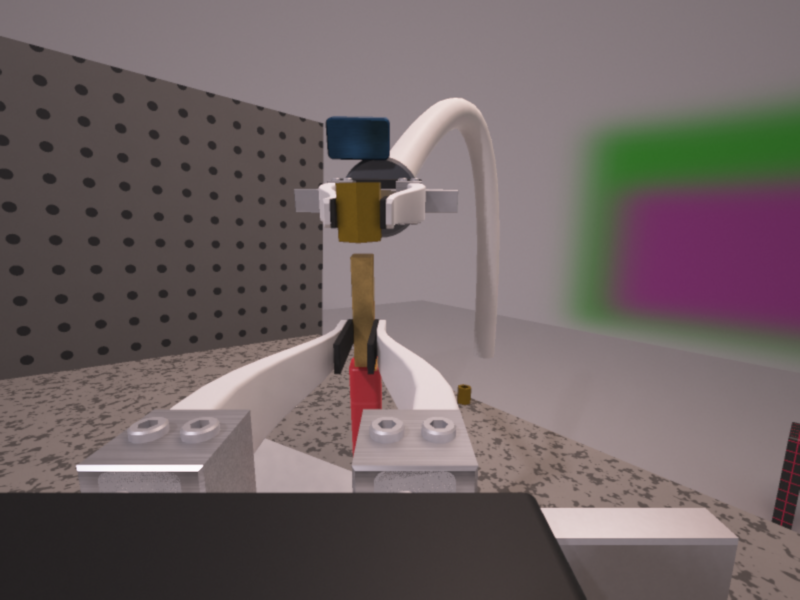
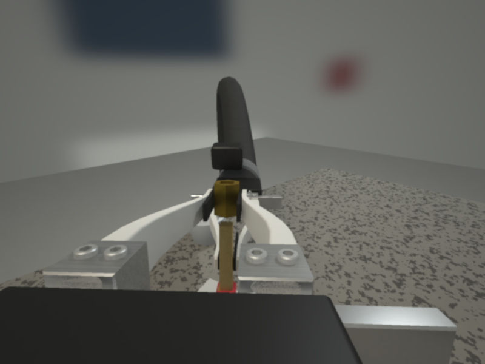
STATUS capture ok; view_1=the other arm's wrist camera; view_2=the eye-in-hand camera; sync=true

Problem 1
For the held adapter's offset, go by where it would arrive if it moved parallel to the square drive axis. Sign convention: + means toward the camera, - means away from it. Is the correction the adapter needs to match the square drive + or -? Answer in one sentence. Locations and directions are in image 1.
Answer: The correction is -.
